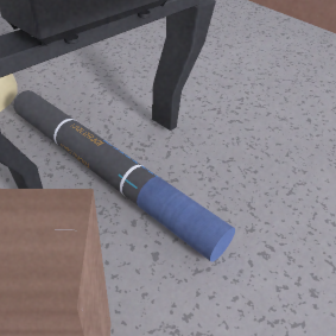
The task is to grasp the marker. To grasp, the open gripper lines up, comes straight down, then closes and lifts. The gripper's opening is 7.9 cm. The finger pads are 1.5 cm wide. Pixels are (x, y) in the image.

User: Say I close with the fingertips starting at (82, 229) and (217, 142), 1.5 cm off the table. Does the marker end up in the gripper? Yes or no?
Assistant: No
